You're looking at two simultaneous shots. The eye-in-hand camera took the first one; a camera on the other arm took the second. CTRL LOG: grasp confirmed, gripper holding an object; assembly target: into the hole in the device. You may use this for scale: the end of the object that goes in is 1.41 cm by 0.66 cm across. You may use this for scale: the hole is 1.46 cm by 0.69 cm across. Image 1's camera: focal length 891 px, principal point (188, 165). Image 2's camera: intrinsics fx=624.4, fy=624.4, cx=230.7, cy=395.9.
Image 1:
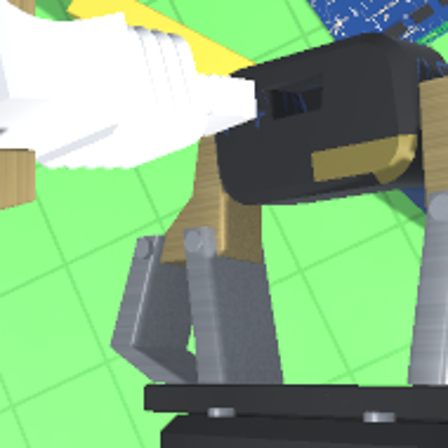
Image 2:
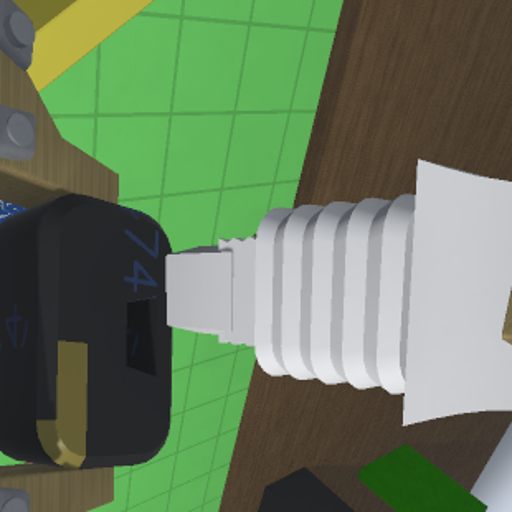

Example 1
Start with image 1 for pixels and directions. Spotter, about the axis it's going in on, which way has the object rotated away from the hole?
Counterclockwise
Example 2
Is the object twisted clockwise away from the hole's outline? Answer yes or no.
No
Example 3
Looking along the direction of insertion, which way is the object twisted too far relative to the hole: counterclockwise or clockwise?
counterclockwise
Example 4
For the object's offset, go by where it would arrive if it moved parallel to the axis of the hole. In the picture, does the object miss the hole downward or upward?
It misses downward in the picture.
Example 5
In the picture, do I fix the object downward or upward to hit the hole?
Fix it upward in the picture.
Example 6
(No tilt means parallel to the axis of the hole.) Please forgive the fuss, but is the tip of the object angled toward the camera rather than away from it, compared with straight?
No
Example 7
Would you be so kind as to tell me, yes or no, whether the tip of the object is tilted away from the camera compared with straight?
Yes
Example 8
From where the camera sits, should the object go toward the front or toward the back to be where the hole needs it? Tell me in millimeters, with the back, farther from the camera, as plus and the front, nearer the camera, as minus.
-5.4 mm
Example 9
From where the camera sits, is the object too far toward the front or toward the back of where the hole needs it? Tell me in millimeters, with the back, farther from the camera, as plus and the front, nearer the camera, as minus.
+5.4 mm
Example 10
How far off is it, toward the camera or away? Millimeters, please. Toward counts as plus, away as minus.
-5.4 mm
